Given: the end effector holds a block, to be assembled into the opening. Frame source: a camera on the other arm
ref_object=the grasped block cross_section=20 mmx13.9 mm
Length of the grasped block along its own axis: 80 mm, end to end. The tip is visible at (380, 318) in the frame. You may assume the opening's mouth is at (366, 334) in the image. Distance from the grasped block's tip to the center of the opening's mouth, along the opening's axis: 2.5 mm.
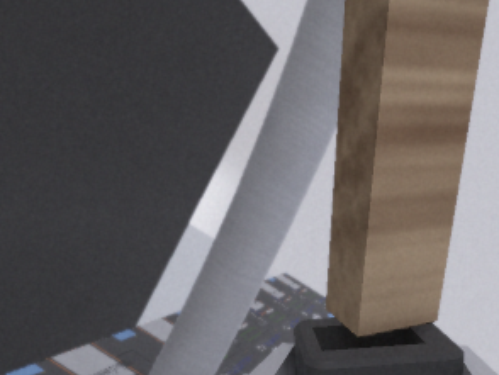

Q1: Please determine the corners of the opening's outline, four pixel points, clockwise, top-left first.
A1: (312, 327), (404, 321), (425, 343), (321, 350)

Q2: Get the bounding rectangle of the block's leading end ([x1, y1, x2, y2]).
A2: [330, 301, 430, 337]

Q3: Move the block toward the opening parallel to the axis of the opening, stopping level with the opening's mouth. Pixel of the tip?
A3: (380, 329)

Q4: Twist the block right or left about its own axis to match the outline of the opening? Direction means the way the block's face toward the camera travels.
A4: left

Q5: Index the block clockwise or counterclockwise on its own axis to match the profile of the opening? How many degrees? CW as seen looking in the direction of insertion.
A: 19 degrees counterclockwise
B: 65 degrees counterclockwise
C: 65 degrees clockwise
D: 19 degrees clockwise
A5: D

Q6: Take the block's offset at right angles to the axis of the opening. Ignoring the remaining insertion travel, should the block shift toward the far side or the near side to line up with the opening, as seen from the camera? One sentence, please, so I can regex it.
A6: It should shift toward the near side.

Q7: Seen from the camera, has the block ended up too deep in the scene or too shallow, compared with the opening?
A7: Too deep

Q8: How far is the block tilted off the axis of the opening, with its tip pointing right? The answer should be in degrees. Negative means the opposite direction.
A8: -5

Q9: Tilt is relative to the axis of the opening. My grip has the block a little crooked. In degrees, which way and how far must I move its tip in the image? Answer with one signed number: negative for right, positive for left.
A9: -5°

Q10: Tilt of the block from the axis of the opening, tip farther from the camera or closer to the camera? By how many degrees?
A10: 8 degrees farther

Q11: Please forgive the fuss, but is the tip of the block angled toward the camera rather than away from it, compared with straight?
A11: No
